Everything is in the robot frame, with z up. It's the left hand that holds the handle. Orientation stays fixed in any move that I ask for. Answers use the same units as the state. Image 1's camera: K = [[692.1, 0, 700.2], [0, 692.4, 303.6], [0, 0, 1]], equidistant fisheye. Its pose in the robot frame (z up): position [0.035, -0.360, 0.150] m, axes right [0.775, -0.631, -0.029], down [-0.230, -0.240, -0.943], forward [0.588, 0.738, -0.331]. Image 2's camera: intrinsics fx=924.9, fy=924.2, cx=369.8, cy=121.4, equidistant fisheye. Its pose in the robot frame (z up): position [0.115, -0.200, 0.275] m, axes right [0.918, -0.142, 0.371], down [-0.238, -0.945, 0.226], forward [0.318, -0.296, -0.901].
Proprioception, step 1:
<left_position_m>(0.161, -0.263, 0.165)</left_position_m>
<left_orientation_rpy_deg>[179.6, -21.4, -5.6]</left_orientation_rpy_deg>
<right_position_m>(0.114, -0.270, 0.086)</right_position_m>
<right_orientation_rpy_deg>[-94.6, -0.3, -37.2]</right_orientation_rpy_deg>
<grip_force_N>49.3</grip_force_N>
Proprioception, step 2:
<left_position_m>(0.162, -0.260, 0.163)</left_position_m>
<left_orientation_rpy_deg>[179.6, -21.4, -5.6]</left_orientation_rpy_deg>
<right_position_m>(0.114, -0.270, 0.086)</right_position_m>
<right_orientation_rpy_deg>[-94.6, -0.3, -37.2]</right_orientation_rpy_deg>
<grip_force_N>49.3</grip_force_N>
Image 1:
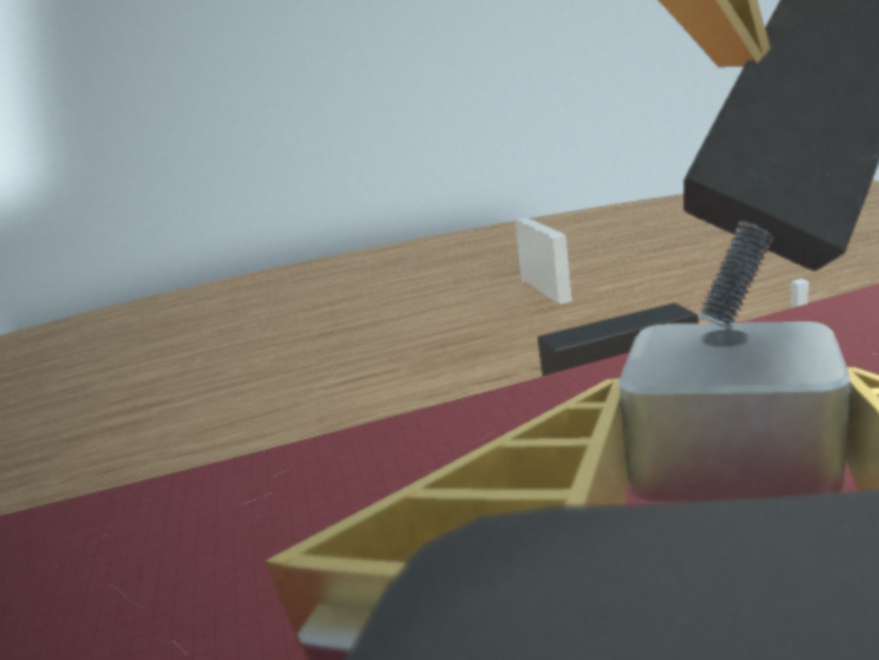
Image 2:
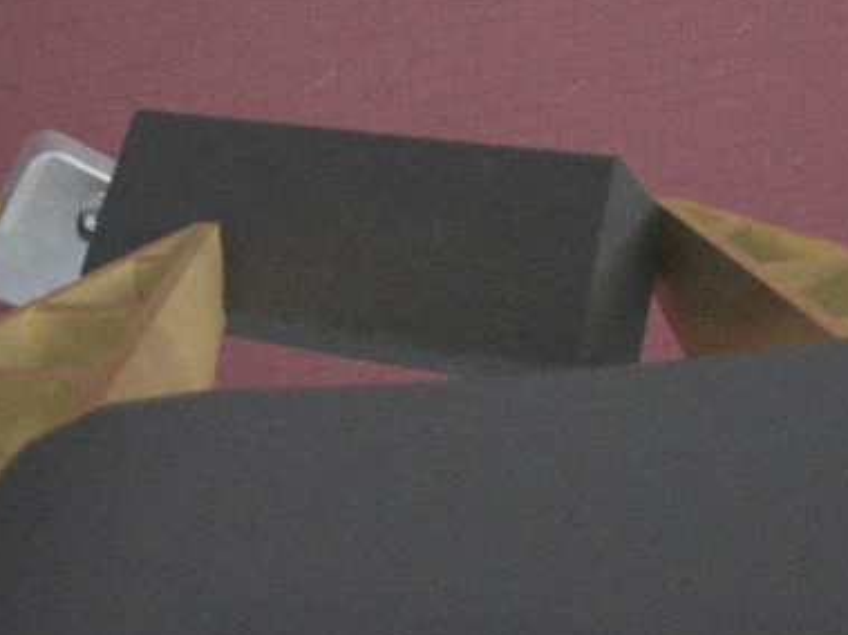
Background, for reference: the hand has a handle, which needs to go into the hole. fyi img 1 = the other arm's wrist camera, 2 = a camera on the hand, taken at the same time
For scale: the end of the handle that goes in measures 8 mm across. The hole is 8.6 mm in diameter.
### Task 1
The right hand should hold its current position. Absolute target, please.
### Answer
(0.114, -0.270, 0.086)
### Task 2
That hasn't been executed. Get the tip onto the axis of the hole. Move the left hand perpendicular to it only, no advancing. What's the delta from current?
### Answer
(0.000, -0.004, 0.000)
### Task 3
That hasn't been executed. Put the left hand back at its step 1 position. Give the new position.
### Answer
(0.161, -0.263, 0.165)
